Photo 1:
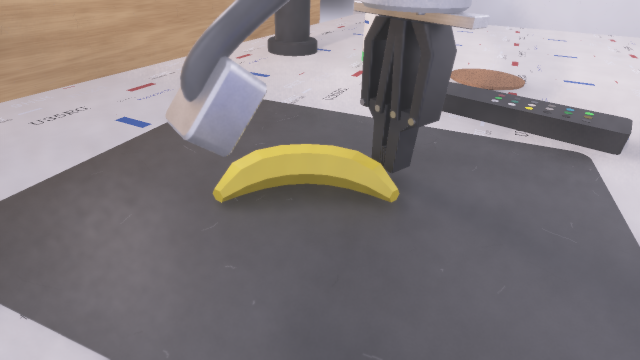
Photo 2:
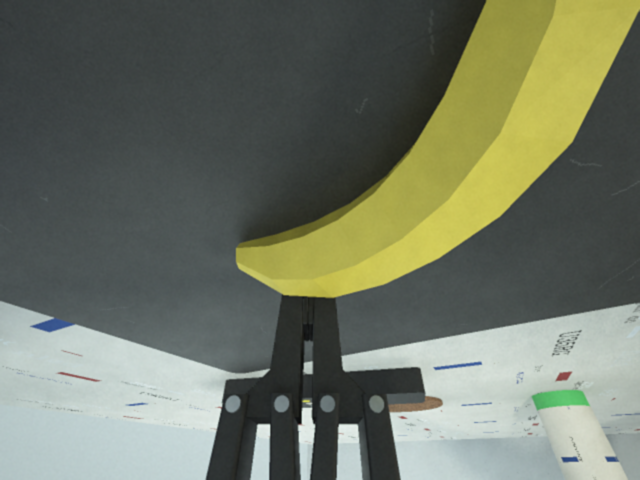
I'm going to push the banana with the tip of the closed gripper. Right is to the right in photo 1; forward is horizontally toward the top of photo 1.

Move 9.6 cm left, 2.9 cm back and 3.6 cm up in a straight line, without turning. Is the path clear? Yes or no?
No
